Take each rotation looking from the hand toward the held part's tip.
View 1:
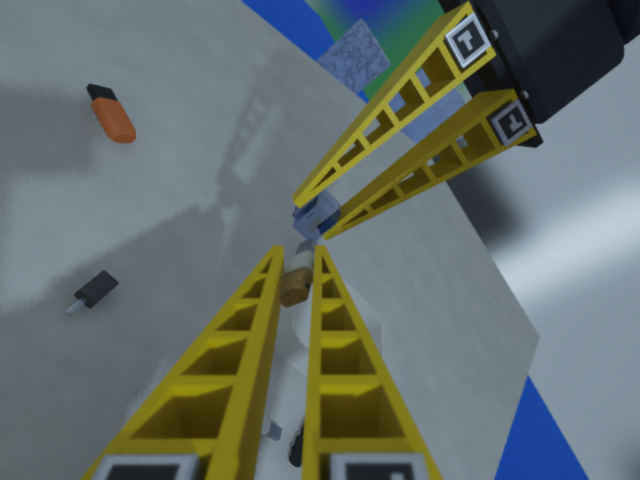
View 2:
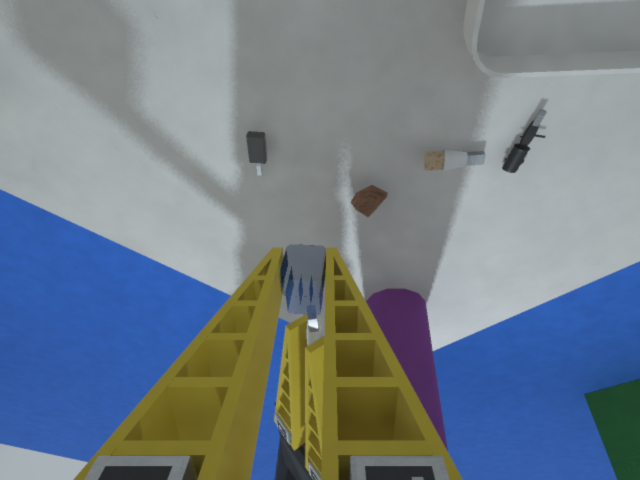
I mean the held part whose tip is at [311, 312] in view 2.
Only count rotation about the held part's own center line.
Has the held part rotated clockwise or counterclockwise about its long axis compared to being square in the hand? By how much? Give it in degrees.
counterclockwise, 31°
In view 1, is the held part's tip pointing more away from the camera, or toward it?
away
